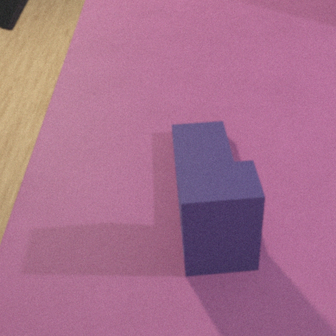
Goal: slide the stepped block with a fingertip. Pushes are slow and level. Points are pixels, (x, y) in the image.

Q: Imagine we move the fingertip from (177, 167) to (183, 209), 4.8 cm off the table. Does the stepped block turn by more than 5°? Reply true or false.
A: true
